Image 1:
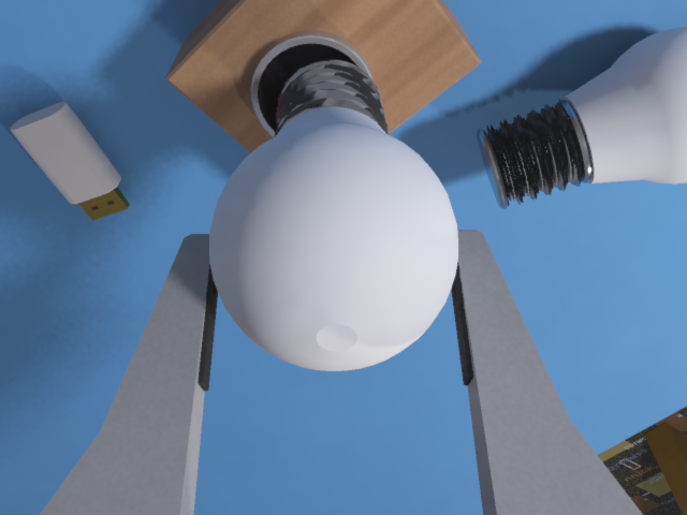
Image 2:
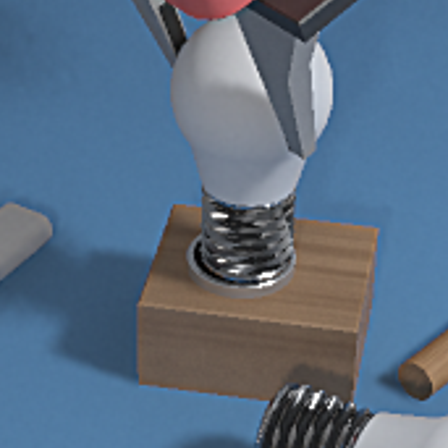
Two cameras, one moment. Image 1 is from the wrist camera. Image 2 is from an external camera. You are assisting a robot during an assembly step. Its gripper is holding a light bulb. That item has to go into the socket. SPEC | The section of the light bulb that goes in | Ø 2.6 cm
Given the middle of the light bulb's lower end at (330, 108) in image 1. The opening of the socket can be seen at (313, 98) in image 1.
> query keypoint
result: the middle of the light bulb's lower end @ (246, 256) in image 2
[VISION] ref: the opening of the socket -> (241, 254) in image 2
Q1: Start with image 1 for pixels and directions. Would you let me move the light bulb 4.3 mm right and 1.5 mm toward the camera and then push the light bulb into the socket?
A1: Not yet. That move goes the wrong way. Move the light bulb 4.3 mm left and 1.5 mm toward the camera. Then push it straight in.
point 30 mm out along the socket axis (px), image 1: (311, 161)
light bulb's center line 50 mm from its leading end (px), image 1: (334, 234)
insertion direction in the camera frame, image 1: [-0.03, -0.64, 0.77]
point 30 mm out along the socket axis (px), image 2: (243, 164)
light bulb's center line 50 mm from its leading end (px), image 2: (251, 102)
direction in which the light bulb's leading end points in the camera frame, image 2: [-0.02, 0.78, 0.63]
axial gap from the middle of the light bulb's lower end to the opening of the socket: 2.4 mm
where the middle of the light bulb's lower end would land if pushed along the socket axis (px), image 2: (246, 263)
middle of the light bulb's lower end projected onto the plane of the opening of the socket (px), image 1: (330, 104)
